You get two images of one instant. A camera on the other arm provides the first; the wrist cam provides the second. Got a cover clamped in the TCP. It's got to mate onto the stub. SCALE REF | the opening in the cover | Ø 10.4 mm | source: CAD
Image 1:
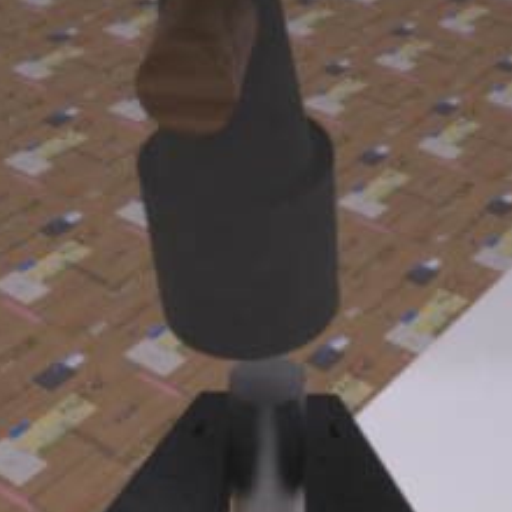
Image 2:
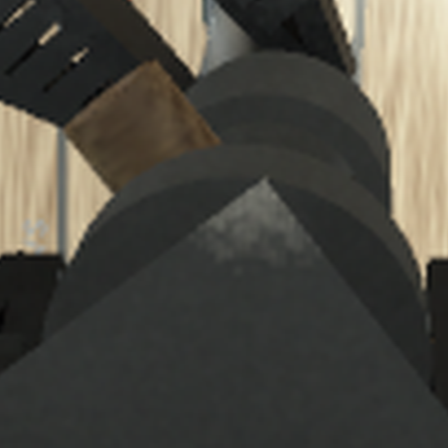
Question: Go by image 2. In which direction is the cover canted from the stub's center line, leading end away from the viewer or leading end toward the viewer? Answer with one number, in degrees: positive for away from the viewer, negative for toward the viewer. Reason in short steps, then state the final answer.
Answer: If it were straight, the cover would be seen about 19° from end-on
It's seen about 13° from end-on
Its back end leans 19 - 13 = 6° toward the viewer, so its leading end points away from the viewer
Answer: +6

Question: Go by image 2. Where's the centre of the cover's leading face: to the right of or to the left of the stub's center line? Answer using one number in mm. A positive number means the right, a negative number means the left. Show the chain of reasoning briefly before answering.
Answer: Leading end at (276, 163), stub at (239, 120)
Gap along the axis ≈ 9.4 mm
Pushed straight on, it lands at (279, 132)
Its miss has a component of 41.5 px to the right
Scale that way ≈ 10.23 px/mm
Offset = 41.5 / 10.23 = 4.1 mm
Answer: +4.1

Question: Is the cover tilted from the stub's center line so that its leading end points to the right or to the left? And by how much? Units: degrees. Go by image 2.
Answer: 1 degree right
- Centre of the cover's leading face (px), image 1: (251, 301)
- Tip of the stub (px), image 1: (267, 379)
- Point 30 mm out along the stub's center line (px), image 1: (266, 165)
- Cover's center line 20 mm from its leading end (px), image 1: (236, 162)
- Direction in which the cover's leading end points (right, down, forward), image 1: [0.04, 0.71, 0.70]
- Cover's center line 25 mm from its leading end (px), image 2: (262, 231)
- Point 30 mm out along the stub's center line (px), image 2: (221, 229)
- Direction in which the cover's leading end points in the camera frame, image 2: [0.03, -0.25, 0.97]
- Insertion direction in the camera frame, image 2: [0.02, -0.35, 0.94]
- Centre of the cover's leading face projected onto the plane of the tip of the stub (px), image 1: (252, 360)
